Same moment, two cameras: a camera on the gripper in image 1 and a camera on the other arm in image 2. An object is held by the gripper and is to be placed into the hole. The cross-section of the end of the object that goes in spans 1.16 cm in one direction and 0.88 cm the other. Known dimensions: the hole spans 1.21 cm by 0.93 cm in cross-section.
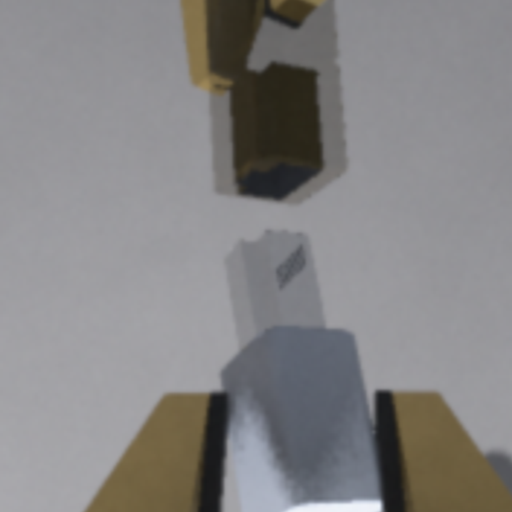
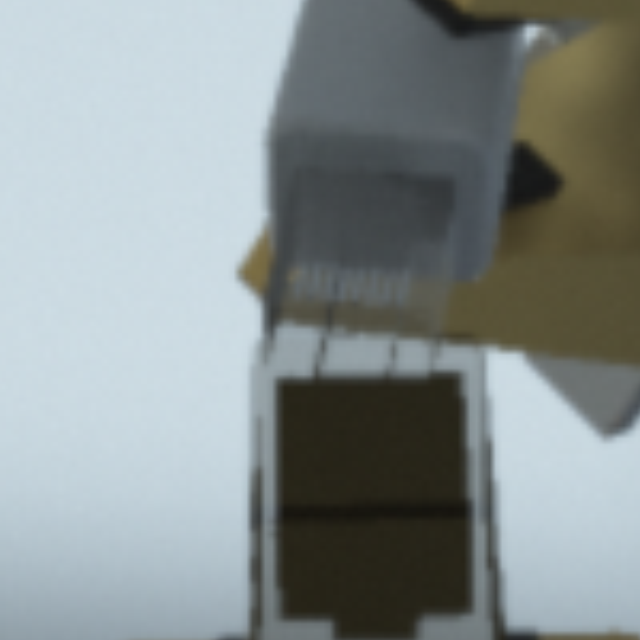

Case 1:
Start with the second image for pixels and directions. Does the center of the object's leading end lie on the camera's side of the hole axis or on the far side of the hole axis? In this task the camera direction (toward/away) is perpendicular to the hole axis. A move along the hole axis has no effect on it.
Far side
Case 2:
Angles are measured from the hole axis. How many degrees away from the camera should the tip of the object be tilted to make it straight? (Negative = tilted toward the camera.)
-1.8°
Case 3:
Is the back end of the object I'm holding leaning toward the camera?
Yes.
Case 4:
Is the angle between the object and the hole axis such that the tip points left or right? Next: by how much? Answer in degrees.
Left, 9.1 deg
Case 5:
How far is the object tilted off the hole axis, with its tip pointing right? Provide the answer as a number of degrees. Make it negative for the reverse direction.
-9.1
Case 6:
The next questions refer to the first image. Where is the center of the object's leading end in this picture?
(267, 251)
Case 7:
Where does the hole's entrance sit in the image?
(280, 182)
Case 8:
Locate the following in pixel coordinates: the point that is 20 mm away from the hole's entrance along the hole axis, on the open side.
(289, 320)
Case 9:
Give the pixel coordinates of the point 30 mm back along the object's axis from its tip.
(304, 458)
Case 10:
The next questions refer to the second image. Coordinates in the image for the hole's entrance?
(370, 416)
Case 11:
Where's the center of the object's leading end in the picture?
(347, 343)
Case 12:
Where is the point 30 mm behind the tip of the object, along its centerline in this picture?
(405, 82)
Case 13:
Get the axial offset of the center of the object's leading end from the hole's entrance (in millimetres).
9.8 mm
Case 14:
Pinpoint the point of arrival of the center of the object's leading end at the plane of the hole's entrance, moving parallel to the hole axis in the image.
(349, 438)
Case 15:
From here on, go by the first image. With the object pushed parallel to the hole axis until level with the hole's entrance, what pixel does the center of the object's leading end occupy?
(263, 184)
